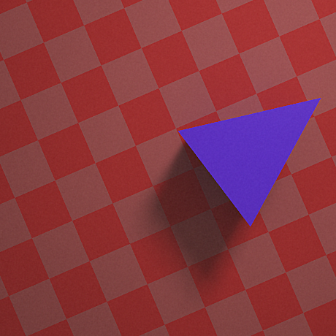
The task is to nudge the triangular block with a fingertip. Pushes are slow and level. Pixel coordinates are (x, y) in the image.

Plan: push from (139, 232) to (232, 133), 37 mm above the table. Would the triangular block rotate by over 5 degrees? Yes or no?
Yes
